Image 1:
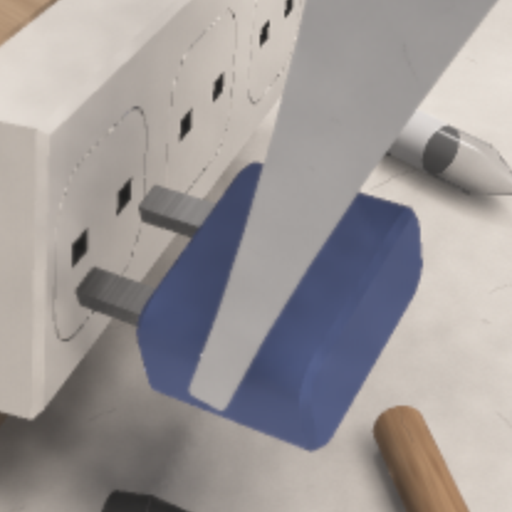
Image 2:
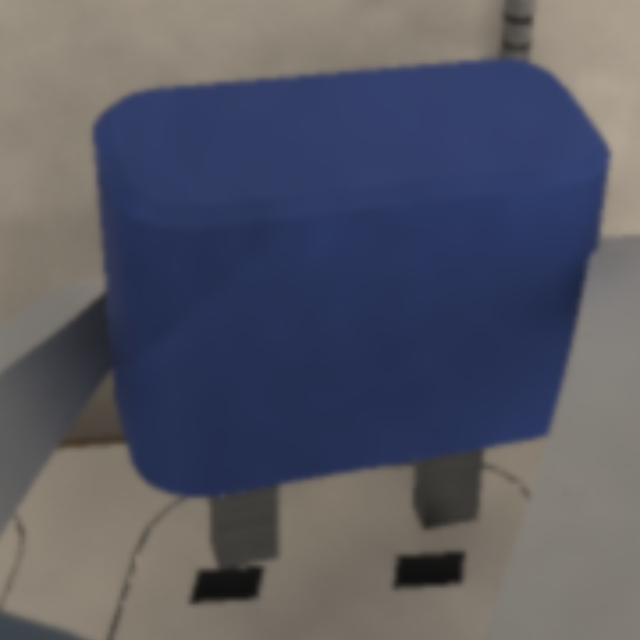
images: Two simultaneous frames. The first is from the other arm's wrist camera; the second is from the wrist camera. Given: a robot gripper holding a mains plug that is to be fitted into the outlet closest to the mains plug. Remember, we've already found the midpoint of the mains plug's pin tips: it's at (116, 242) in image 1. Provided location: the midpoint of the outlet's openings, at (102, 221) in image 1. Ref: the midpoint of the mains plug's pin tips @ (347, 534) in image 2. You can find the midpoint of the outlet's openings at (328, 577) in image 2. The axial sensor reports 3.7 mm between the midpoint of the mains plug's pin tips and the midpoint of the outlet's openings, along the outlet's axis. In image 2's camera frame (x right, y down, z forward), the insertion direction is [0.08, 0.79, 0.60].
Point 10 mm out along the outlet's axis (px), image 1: (153, 232)
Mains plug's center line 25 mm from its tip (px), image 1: (234, 283)
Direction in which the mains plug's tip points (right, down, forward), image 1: [-0.83, -0.24, 0.50]
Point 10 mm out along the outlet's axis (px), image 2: (310, 508)
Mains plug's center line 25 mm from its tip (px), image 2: (352, 353)
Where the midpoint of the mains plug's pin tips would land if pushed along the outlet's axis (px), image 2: (353, 559)
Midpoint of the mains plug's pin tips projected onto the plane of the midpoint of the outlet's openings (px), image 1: (97, 238)
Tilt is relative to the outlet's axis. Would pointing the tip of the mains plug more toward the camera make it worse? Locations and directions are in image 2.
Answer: No
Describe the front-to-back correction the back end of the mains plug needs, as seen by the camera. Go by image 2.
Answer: Leaning away from the camera
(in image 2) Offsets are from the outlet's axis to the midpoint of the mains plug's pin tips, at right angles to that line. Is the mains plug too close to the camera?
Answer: No.
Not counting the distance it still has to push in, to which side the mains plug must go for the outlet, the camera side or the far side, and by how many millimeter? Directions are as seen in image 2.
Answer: To the camera side, 1.6 mm.
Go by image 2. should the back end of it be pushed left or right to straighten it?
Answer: left
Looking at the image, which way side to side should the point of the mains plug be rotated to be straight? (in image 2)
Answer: Right
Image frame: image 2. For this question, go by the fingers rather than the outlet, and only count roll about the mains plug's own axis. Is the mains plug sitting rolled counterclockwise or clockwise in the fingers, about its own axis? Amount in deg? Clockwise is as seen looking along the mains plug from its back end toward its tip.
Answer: 21.6 degrees counterclockwise
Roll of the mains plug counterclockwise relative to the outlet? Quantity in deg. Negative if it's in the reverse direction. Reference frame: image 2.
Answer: 21.7
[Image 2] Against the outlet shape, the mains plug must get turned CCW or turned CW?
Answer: CW
